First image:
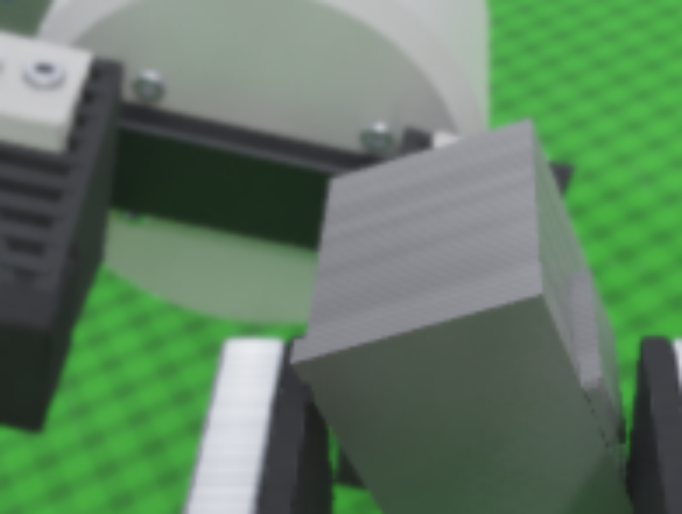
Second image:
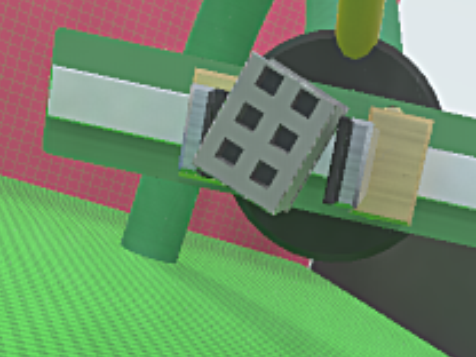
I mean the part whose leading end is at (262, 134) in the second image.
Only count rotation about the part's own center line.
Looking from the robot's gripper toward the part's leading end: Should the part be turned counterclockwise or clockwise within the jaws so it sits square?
Clockwise
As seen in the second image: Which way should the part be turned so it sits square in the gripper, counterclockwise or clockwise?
Counterclockwise
